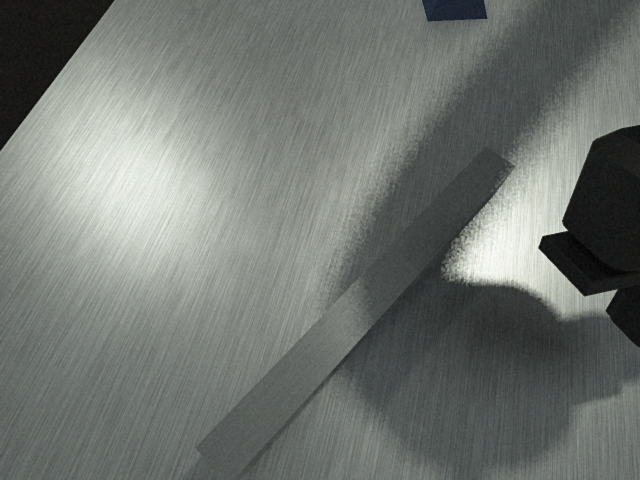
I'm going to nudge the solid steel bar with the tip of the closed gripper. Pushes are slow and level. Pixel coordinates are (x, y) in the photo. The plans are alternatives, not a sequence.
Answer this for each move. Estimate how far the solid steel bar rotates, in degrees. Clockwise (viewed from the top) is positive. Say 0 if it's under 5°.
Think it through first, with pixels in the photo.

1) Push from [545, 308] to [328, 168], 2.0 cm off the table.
Center of mass: [376, 294]
Looking along the push, its line passes 3.5 cm right of the center of mass.
Pushing on the right turns it counterclockwise.
Answer: -48

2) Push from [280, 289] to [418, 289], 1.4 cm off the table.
Center of mass: [376, 294]
Looking along the push, its line passes 0.2 cm left of the center of mass.
That leaves almost no lever to turn it.
Answer: 0

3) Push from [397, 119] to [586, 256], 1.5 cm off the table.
Center of mass: [376, 294]
Looking along the push, its line passes 7.9 cm left of the center of mass.
Pushing on the left turns it clockwise.
Answer: 35

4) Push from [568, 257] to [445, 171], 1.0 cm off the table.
Center of mass: [376, 294]
Looking along the push, its line passes 7.5 cm right of the center of mass.
Pushing on the right turns it counterclockwise.
Answer: -27

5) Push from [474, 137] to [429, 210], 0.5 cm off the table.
Center of mass: [376, 294]
The line of the push goes through the center of mass.
That leaves almost no lever to turn it.
Answer: 0
